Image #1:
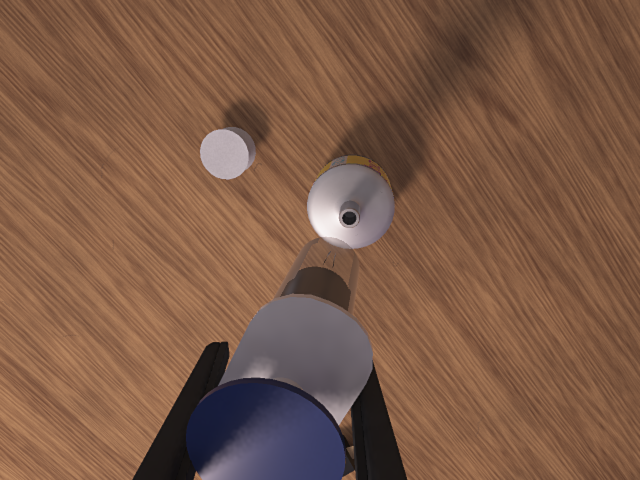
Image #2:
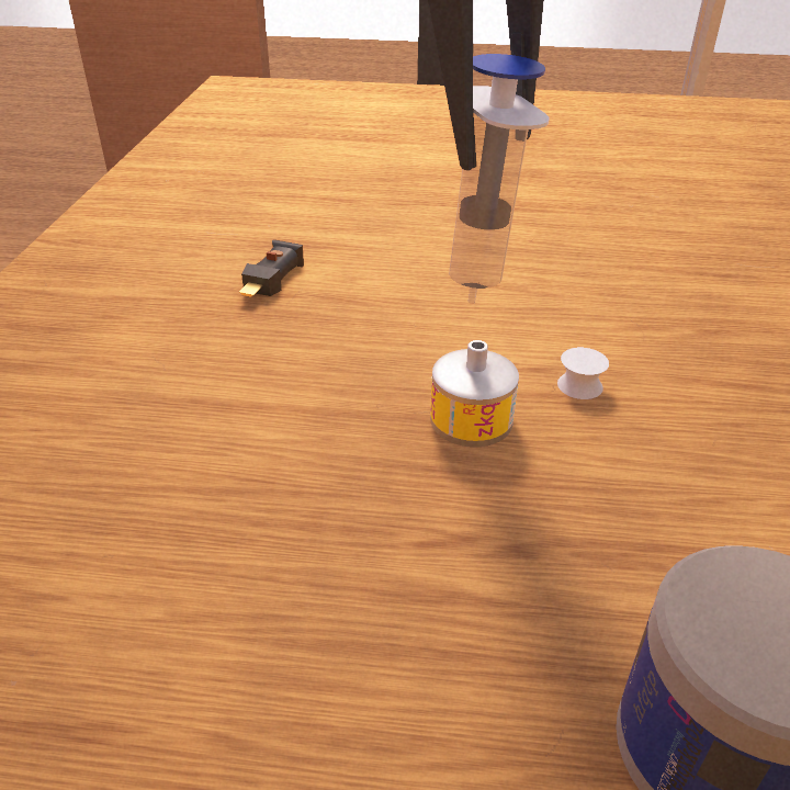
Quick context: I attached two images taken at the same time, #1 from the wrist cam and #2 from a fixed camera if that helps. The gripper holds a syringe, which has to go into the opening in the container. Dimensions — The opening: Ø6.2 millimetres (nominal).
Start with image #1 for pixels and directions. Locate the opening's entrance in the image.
[349, 218]
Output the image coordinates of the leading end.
[331, 254]
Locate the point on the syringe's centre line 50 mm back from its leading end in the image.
[312, 311]
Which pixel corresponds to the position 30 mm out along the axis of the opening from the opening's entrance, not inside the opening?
[346, 242]
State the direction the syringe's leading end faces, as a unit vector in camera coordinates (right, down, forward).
[0.14, -0.30, 0.94]
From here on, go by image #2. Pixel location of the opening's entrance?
[478, 345]
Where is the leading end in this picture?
[471, 301]
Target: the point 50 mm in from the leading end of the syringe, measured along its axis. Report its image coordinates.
[487, 198]
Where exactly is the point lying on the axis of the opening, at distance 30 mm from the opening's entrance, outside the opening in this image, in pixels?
[483, 287]
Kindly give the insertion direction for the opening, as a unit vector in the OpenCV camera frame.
[-0.01, 0.79, 0.61]
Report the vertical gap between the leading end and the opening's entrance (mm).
15.9 mm
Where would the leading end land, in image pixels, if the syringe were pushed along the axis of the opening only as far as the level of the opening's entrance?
[469, 330]
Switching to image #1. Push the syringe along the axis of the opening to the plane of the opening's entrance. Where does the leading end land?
[334, 241]
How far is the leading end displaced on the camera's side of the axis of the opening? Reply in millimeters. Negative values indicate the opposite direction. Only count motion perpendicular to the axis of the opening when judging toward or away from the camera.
-11.4
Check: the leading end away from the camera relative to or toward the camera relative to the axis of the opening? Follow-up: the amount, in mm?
Away, 11.4 mm
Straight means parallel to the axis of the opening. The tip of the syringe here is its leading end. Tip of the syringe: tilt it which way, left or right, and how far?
3° to the left
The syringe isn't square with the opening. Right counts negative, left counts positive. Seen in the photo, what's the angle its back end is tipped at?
3°
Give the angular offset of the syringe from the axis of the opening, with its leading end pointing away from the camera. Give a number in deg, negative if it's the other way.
2
